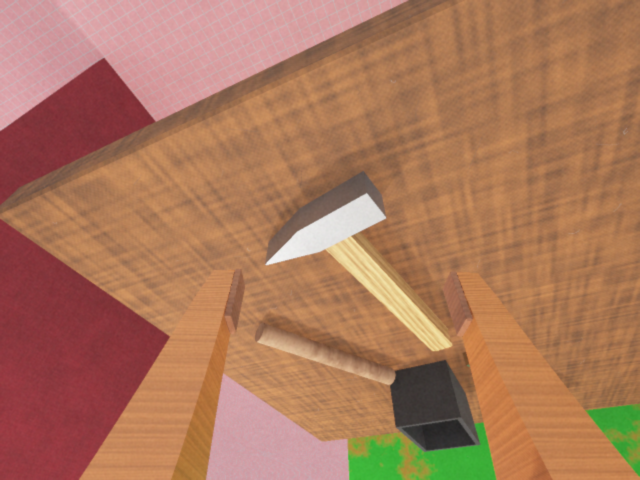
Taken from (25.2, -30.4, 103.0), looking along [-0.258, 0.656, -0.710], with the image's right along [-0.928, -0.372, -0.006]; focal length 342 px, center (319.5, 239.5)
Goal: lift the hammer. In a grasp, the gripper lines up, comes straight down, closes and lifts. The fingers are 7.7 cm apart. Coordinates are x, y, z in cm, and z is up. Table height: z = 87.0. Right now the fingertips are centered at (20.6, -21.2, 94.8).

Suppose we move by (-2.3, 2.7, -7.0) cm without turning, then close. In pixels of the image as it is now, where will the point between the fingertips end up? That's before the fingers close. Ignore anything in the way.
(355, 222)

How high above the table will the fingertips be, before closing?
0.8 cm

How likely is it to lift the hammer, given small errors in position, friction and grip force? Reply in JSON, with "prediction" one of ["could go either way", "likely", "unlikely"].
{"prediction": "unlikely"}

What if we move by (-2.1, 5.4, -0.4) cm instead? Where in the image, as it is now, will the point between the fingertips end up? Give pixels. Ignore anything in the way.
(337, 344)

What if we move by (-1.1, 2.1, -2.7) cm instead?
(344, 265)

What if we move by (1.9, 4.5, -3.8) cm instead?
(273, 263)
